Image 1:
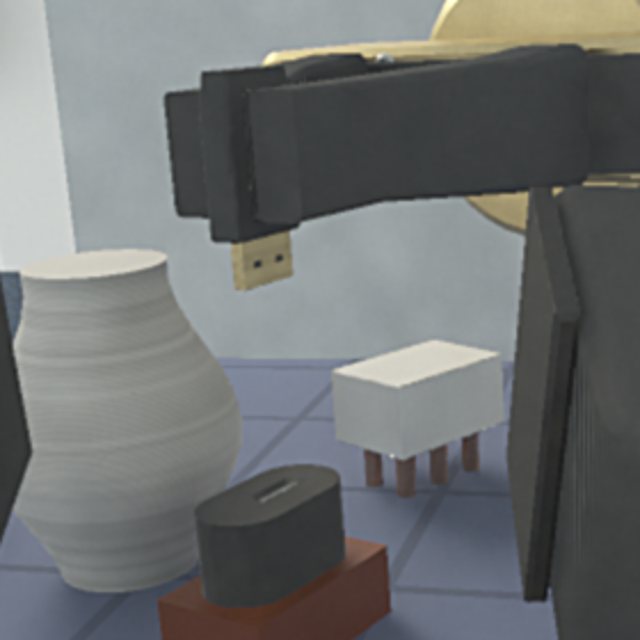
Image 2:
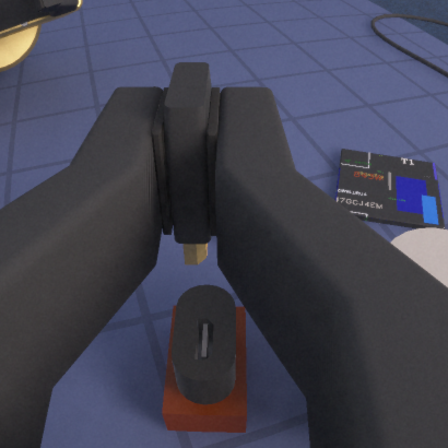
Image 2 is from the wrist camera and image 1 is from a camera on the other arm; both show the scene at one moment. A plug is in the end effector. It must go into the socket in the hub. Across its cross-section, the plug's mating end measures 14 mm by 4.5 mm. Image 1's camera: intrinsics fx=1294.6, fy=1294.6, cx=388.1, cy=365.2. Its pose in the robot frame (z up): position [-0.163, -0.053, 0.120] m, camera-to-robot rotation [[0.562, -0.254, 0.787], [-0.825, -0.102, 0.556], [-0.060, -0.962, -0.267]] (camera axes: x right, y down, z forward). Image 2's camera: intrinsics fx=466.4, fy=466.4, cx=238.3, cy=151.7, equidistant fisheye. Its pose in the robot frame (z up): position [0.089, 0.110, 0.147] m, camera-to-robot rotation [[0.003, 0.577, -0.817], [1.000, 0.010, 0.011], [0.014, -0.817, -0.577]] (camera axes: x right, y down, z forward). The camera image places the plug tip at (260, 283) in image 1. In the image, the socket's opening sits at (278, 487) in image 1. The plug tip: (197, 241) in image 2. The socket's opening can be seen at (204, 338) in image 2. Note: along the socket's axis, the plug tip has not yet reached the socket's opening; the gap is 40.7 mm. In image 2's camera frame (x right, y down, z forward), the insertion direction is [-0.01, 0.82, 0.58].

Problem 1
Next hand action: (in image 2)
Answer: It's lined up and straight, so guide it straight in.
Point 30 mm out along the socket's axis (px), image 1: (265, 338)
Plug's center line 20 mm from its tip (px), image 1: (252, 175)
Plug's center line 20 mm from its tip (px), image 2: (193, 170)
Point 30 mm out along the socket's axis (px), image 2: (199, 272)
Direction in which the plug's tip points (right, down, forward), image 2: [-0.01, 0.81, 0.58]
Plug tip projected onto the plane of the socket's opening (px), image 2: (204, 338)
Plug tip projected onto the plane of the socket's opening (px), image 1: (279, 487)

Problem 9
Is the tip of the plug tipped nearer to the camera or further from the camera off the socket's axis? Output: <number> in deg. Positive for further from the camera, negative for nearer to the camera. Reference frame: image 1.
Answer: -0.2

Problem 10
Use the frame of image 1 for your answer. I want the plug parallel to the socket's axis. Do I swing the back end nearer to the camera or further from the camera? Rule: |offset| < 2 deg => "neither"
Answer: neither
